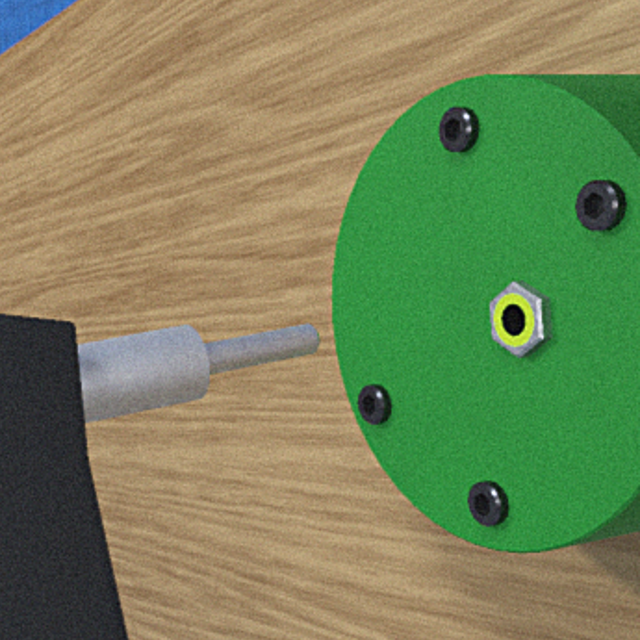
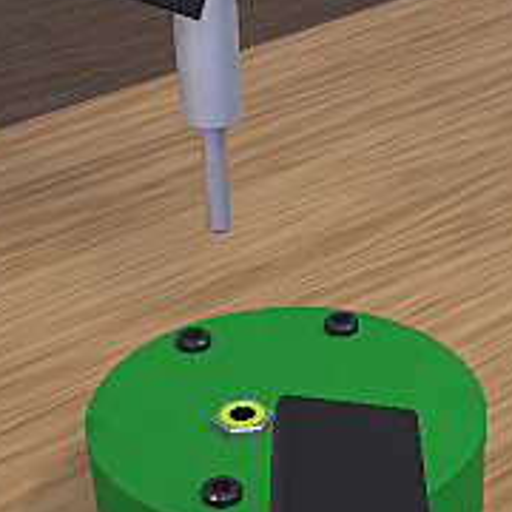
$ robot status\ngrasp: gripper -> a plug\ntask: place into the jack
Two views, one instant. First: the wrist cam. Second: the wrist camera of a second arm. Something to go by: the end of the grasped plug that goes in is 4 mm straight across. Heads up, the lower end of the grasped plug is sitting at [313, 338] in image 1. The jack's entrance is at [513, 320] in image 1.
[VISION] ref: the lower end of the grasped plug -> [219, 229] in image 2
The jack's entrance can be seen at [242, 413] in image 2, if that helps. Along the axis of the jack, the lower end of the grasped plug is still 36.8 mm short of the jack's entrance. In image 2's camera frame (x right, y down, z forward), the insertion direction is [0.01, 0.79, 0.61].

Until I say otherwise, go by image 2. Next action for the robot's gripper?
Tilt the plug's tail end 6 deg nearer to the camera, pivoting on its tip. Move the plug 1 mm to the right and 2 mm further from the camera. Then push it straight in.
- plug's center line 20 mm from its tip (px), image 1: [177, 365]
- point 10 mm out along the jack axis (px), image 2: [238, 365]
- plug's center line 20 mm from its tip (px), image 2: [211, 105]
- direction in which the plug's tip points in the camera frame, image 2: [0.01, 0.85, 0.52]
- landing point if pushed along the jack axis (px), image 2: [235, 419]
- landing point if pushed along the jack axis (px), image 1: [524, 315]
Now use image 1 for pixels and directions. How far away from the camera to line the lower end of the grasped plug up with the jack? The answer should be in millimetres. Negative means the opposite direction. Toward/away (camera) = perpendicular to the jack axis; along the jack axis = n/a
2
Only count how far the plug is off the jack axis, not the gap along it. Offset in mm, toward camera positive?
2 mm
